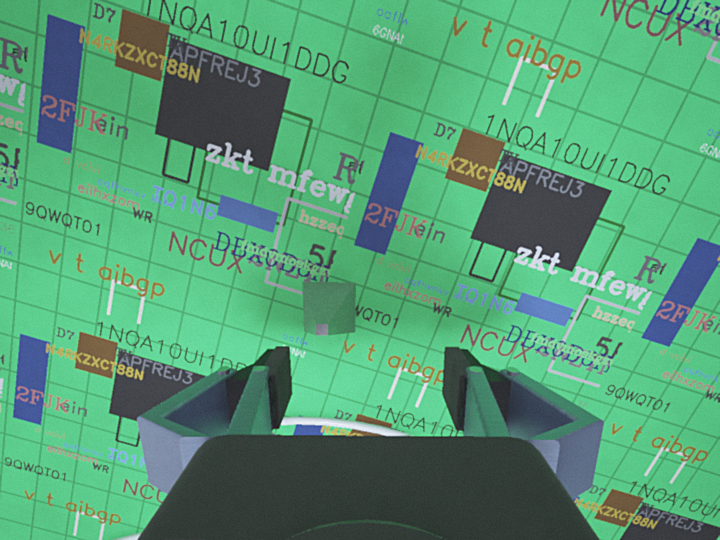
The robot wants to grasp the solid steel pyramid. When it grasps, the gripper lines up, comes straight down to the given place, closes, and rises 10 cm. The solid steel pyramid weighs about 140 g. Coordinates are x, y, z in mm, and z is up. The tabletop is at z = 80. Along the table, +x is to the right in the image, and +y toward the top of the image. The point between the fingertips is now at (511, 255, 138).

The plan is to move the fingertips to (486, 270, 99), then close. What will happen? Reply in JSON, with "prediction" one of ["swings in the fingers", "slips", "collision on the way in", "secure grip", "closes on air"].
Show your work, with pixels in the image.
Open fingertips: (262, 314) and (387, 314)
Their height above the table: 19 mm
Way in: clear.
The fingers overlap it by 17 mm from their tips.
Width at the pads: 19 mm
Once gripped, the pads press on it about 20° from head-on.
Weight: about 140 g
Center of mass: (327, 313), 0 mm horizontally from the middle of where it's gripped
The pads can hold that.
Answer: {"prediction": "secure grip"}

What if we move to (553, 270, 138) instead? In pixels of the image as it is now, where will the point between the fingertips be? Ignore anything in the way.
(453, 343)

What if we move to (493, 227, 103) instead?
(336, 381)

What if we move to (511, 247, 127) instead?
(366, 373)

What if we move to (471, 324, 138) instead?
(278, 230)

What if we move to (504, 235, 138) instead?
(352, 406)

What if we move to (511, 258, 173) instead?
(367, 412)
